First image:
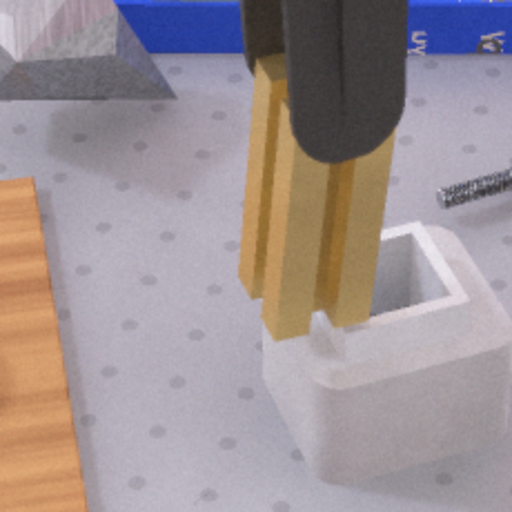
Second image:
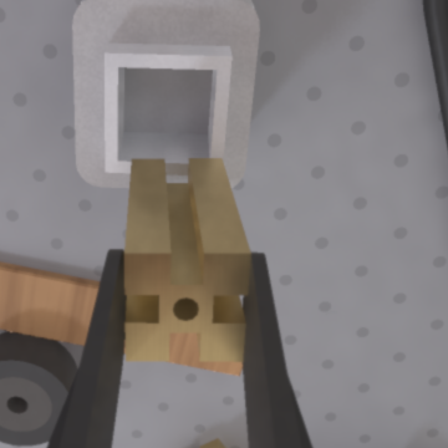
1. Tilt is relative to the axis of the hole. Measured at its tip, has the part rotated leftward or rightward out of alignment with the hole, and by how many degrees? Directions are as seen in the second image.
Leftward, 2°

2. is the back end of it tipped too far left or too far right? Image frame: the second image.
right

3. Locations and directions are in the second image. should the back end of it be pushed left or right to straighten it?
left

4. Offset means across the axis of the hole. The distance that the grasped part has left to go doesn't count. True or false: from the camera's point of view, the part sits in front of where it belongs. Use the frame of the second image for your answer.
False

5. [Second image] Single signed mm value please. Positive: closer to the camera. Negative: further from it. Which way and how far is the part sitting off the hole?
-18.5

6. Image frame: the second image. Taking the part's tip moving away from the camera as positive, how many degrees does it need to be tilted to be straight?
-5°

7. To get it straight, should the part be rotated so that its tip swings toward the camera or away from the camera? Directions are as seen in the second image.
Toward the camera

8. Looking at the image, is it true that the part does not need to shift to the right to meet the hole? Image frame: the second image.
Yes

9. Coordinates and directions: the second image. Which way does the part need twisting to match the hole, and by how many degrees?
Clockwise, 2°

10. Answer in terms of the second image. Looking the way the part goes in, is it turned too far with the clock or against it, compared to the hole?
Against it

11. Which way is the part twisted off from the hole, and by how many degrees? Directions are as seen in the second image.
Counterclockwise, 2°
